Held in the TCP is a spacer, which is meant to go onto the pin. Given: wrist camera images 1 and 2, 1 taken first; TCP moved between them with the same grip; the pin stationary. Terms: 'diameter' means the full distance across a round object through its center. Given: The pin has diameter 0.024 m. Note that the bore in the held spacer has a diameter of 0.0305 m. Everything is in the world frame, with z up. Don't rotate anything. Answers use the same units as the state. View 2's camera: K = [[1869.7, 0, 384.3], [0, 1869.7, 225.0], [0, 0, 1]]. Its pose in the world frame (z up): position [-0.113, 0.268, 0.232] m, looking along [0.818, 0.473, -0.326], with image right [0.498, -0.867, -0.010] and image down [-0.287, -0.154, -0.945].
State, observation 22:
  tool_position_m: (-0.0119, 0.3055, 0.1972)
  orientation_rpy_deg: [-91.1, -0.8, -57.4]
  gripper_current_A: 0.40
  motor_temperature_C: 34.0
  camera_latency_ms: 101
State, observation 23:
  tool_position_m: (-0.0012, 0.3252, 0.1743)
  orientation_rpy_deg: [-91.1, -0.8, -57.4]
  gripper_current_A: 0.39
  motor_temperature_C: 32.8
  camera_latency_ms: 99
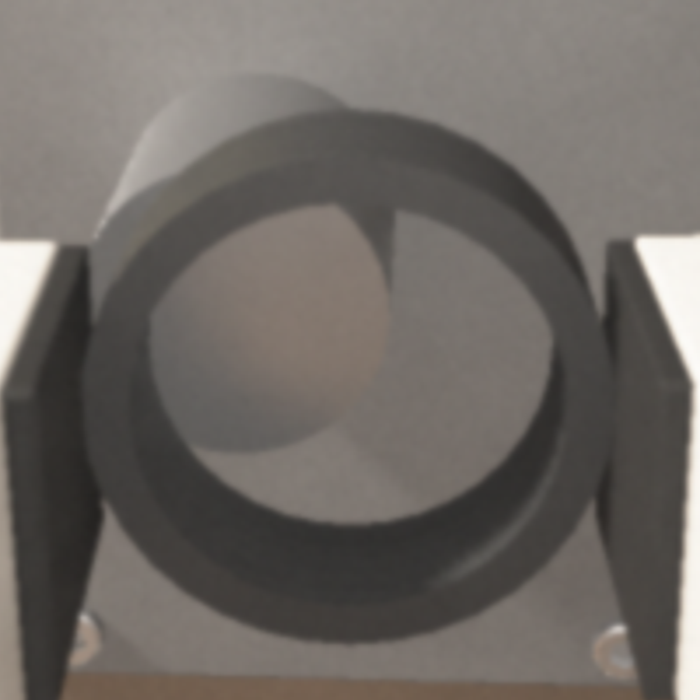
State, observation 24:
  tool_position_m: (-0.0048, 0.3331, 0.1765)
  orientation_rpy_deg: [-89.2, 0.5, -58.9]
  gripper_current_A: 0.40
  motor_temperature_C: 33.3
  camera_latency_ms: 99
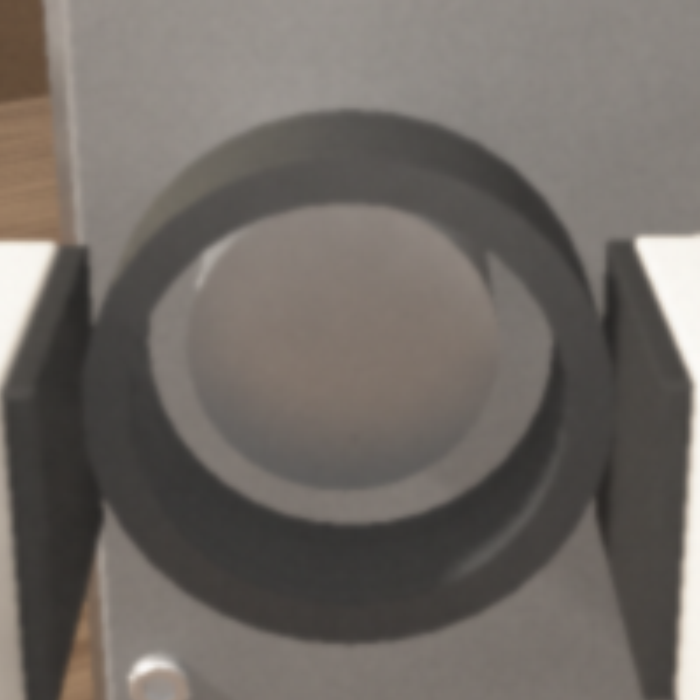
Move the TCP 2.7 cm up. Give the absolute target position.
(-0.0048, 0.3331, 0.2035)

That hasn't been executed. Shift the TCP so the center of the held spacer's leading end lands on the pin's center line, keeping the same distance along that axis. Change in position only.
(-0.0003, 0.0006, -0.0011)
